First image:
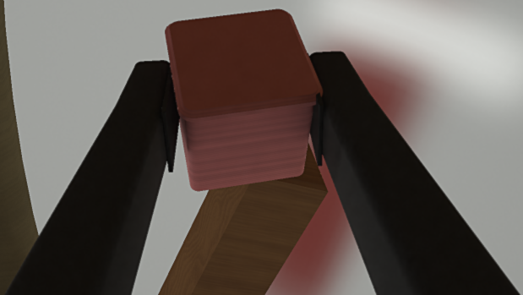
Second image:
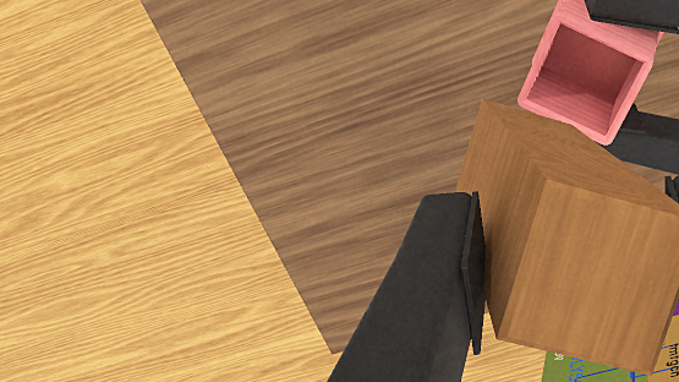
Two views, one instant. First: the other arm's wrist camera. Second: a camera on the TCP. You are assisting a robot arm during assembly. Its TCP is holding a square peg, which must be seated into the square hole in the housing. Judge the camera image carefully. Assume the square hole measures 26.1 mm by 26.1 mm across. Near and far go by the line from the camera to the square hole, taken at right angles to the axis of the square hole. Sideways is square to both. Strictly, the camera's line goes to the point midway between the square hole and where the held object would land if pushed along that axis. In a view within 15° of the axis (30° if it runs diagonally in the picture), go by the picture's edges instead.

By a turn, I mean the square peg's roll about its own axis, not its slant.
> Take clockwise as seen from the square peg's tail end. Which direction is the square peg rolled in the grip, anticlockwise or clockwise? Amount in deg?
clockwise, 22 deg
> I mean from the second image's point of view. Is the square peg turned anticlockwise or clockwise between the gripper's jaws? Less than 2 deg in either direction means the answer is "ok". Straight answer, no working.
clockwise
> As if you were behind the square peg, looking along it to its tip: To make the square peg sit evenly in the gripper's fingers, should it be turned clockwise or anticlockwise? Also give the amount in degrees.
anticlockwise, 22 deg
